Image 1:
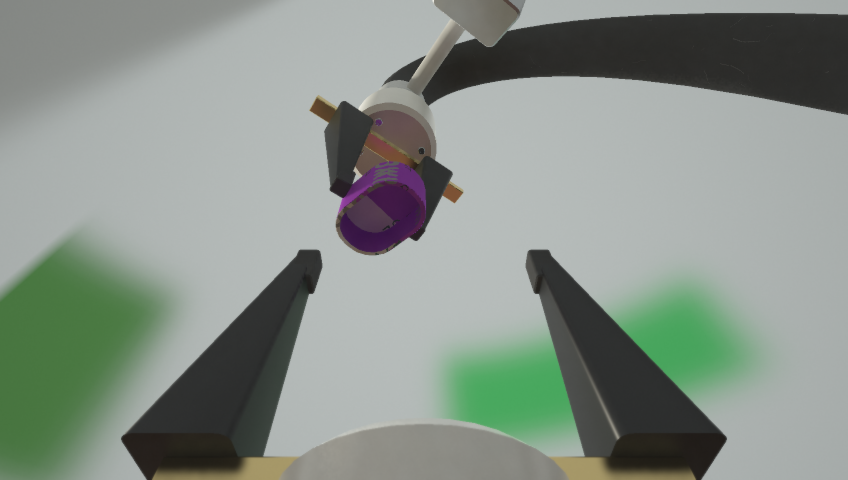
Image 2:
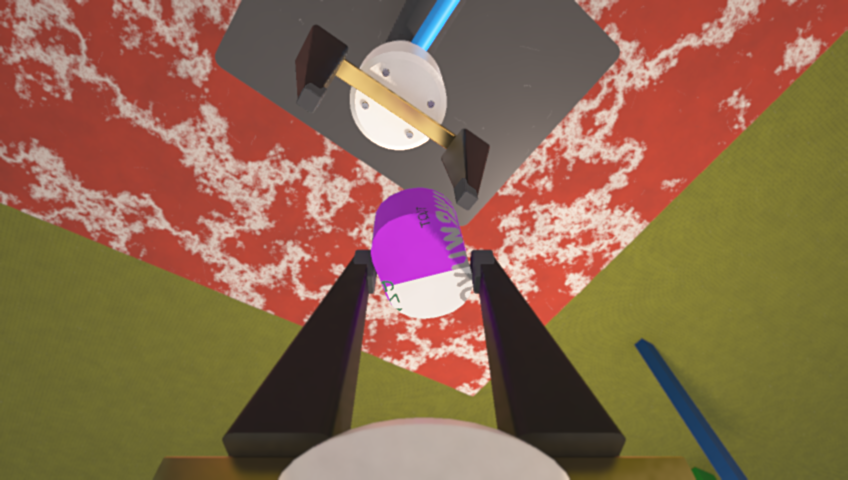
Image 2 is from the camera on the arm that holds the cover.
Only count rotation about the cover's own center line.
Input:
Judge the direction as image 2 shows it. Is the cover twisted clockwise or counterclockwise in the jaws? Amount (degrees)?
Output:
15° counterclockwise
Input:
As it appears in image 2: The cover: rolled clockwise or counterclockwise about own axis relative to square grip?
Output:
Counterclockwise
